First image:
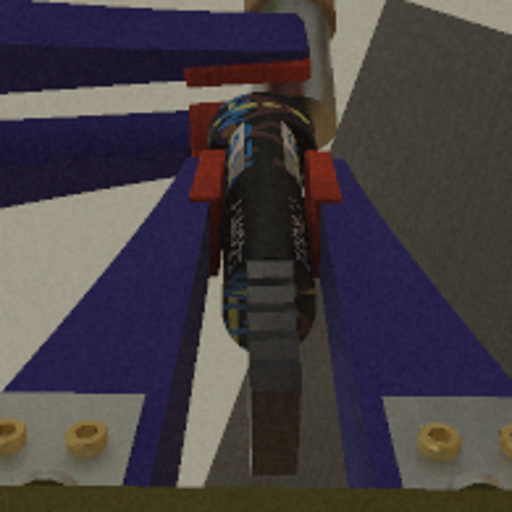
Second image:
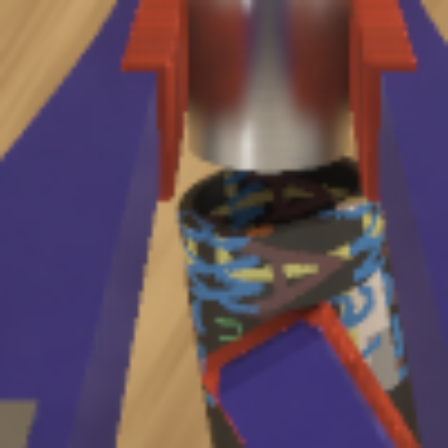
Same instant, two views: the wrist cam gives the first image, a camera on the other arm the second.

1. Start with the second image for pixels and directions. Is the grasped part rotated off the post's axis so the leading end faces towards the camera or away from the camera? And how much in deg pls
Towards, 2°

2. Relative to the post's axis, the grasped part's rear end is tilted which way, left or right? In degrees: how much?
Right, 9°

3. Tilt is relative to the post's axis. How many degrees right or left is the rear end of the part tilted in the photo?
9° right.

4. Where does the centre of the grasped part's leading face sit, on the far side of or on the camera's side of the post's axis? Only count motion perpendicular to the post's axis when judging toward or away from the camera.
Camera's side

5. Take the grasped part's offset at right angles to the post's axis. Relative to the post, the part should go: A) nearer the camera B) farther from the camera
B
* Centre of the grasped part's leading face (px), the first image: (261, 134)
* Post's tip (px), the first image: (293, 126)
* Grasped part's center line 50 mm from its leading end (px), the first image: (269, 303)
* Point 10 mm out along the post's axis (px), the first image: (295, 158)
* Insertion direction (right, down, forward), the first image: [0.00, -0.70, 0.72]
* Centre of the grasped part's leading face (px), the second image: (275, 190)
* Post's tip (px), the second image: (268, 143)
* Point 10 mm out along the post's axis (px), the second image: (268, 216)
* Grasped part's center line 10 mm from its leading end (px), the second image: (287, 264)
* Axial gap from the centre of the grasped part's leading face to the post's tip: 3 mm
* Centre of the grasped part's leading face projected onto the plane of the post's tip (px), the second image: (275, 164)
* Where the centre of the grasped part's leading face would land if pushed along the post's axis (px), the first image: (261, 124)
